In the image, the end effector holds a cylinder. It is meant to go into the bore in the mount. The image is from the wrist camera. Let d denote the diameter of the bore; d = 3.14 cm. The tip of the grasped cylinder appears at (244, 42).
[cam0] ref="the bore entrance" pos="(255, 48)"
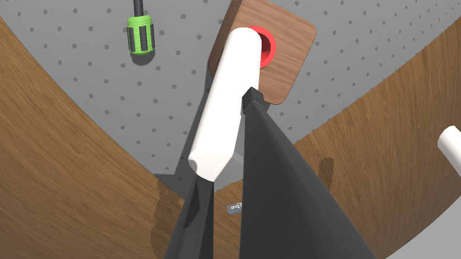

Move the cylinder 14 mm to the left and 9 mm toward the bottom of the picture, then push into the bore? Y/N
No. That move goes the wrong way. Tilt the cylinder's tail end 18° to the right and 17° toward the top of the picture, pivoting on its tip. Shift the cylinder 14 mm to the right and 9 mm toward the bottom of the picture. Then slide it straight in.
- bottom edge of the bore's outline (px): (254, 64)
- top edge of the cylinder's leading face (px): (244, 28)
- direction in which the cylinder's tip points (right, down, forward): [0.17, -0.73, 0.66]

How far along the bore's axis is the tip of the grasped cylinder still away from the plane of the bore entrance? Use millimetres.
Hard to tell at this size: probably 12 to 35 mm. A closer look would settle it.
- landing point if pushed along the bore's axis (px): (240, 39)
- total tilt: 25°
